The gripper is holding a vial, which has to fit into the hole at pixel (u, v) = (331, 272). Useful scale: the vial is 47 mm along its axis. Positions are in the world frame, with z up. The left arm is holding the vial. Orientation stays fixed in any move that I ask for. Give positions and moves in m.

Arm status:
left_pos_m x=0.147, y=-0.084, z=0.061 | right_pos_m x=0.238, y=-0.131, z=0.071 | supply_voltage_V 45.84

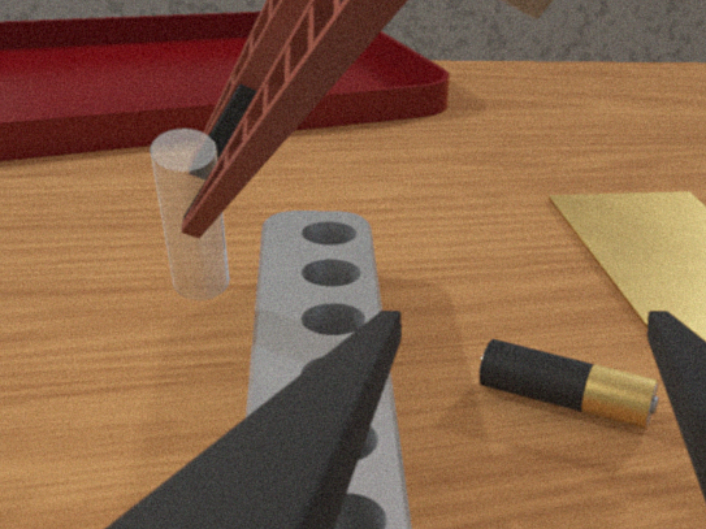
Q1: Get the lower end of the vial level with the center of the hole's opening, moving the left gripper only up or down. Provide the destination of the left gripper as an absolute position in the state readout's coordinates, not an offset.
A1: x=0.147, y=-0.084, z=0.052
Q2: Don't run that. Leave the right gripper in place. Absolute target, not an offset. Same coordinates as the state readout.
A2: x=0.238, y=-0.131, z=0.071
